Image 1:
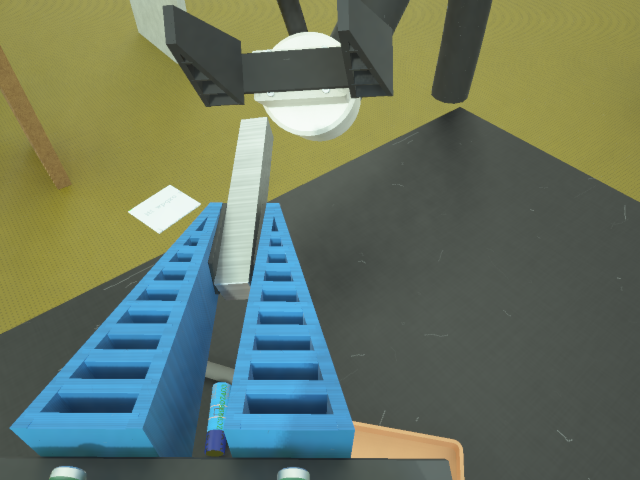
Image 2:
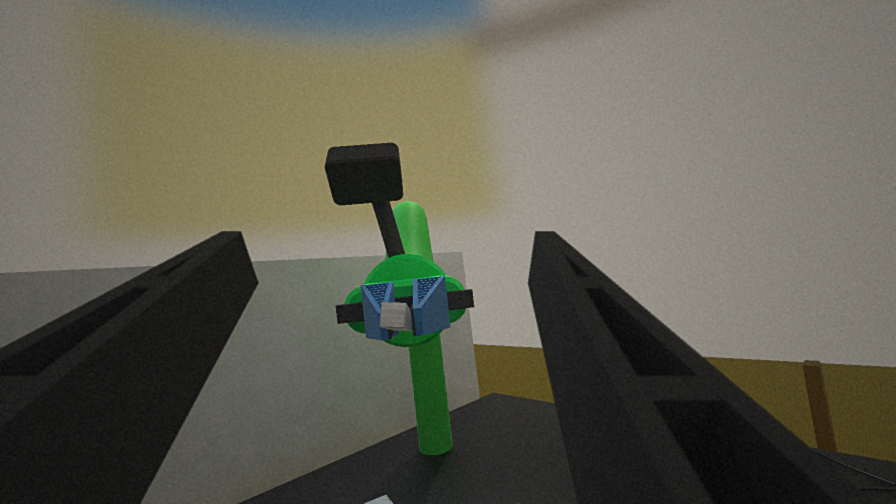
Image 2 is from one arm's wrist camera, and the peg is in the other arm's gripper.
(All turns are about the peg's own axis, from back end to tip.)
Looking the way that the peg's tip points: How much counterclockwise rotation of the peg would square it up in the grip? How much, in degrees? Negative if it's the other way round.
-9.2
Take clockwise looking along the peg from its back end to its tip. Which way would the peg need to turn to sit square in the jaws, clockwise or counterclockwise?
Clockwise
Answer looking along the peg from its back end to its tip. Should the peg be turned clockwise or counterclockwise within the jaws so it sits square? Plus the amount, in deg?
Clockwise, 9.2°
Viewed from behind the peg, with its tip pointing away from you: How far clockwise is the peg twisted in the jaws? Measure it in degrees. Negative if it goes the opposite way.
-9.2
